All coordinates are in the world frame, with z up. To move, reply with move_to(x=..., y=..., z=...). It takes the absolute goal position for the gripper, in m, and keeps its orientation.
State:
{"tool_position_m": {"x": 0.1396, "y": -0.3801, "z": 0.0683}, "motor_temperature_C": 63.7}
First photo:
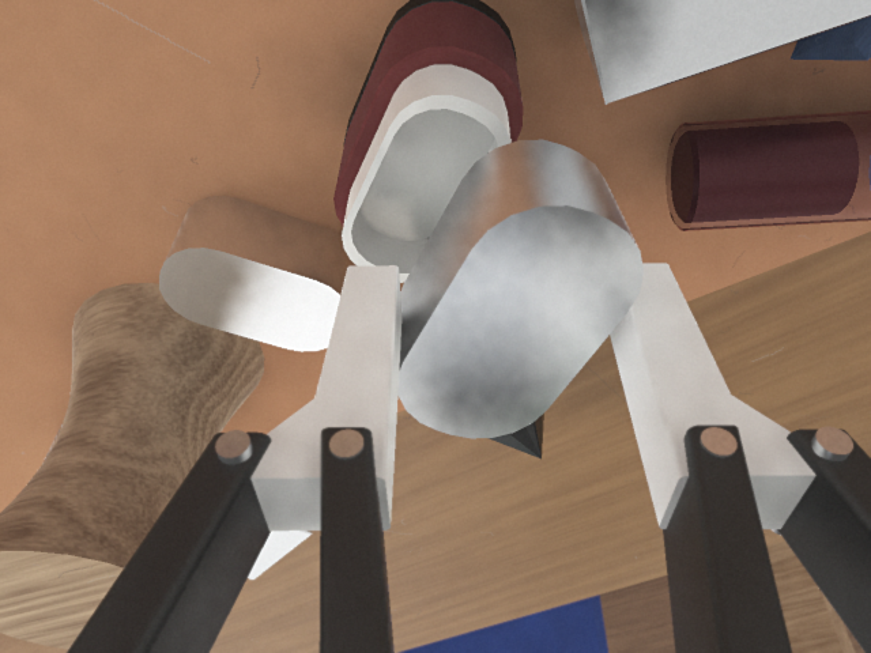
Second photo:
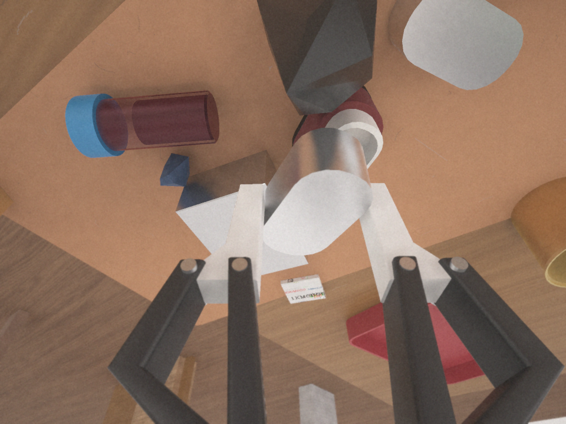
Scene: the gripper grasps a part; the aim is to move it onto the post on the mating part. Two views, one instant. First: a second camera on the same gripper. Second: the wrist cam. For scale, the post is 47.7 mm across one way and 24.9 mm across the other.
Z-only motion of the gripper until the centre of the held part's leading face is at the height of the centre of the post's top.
move_to(x=0.1396, y=-0.3801, z=0.0541)
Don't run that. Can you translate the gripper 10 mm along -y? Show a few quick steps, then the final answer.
Now at {"x": 0.1396, "y": -0.3801, "z": 0.0683}
Move by {"x": 0.0000, "y": -0.0100, "z": 0.0000}
x: 0.1396 + 0.0000 = 0.1396
y: -0.3801 - 0.0100 = -0.3901
z: 0.0683 + 0.0000 = 0.0683
Answer: move_to(x=0.1396, y=-0.3901, z=0.0683)
